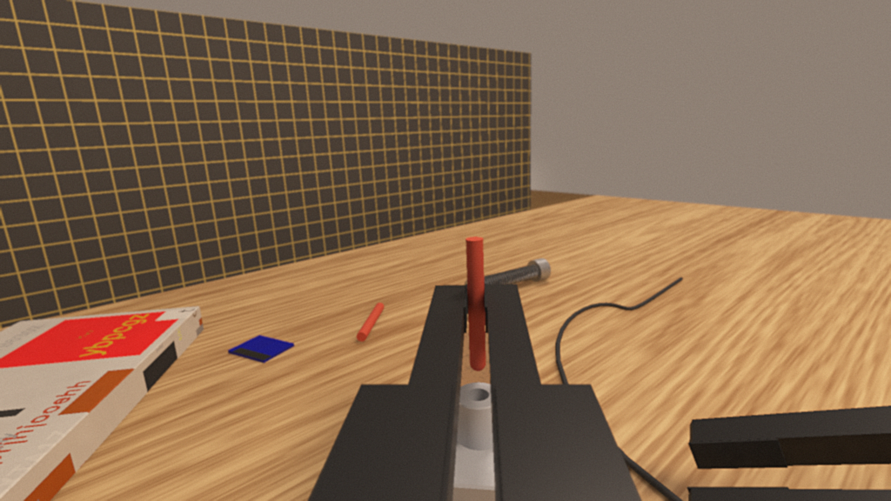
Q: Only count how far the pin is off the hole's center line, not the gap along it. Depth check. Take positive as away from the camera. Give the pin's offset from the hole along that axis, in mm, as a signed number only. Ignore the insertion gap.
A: +15.0

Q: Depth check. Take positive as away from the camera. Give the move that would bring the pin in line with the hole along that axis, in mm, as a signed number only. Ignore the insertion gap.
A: -15.0
